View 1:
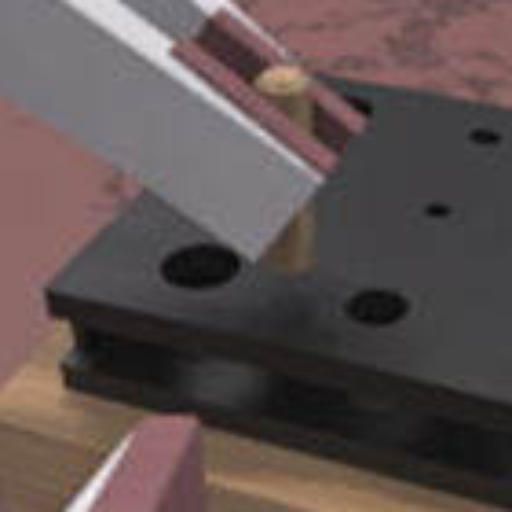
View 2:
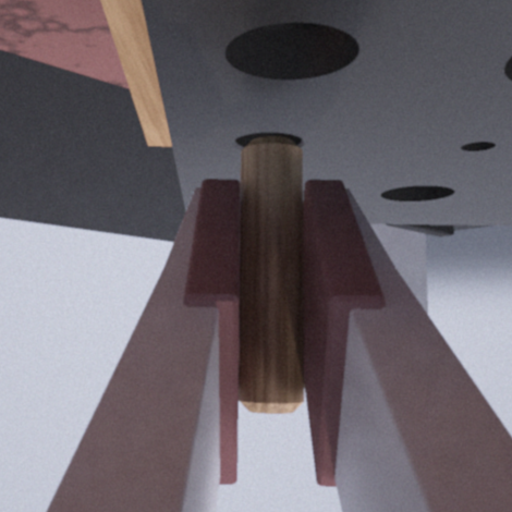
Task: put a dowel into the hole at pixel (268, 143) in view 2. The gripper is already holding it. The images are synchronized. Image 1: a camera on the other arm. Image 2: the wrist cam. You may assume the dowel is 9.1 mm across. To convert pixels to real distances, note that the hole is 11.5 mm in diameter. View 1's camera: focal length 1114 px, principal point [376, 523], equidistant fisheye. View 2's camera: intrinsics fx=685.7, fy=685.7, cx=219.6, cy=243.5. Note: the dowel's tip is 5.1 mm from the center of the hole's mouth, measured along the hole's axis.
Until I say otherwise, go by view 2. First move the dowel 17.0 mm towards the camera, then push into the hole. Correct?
No. That move goes the wrong way. Shift the dowel 17.0 mm away from the camera. Then slide it straight in.
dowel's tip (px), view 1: [288, 265]
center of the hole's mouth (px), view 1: [376, 305]
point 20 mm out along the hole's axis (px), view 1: [378, 211]
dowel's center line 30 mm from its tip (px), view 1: [283, 119]
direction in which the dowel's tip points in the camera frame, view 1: [-0.02, 0.68, 0.73]
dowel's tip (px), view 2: [271, 142]
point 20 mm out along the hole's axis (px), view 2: [268, 259]
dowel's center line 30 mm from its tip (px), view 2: [271, 350]
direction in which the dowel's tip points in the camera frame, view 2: [0.01, -0.99, 0.15]
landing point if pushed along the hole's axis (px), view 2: [271, 109]
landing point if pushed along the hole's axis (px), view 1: [289, 288]
